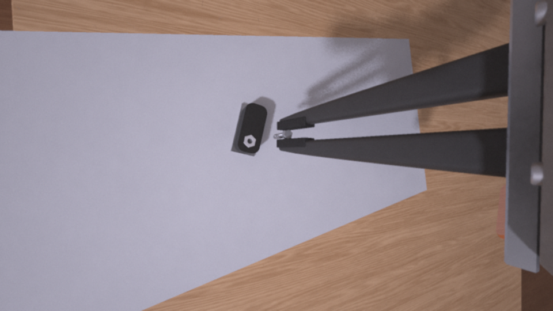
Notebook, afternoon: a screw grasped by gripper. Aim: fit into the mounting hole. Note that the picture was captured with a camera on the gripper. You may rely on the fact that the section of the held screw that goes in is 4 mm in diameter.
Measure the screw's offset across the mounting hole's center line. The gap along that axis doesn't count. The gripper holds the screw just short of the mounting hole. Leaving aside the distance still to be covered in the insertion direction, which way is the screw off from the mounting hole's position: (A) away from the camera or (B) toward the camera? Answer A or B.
A

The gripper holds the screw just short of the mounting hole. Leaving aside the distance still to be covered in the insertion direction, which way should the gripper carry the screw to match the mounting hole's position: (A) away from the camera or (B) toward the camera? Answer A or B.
B
